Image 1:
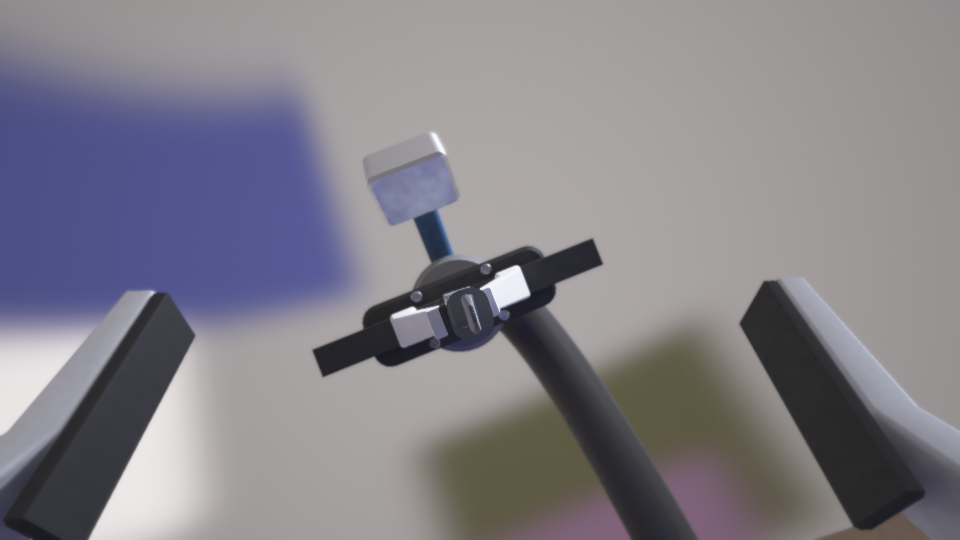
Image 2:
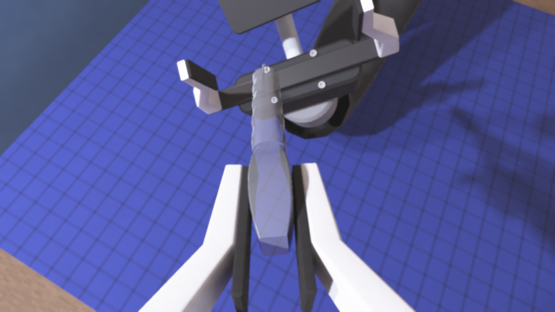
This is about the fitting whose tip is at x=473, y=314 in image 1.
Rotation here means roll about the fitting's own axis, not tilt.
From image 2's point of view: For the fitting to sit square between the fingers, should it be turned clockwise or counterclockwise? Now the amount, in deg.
clockwise, 4°
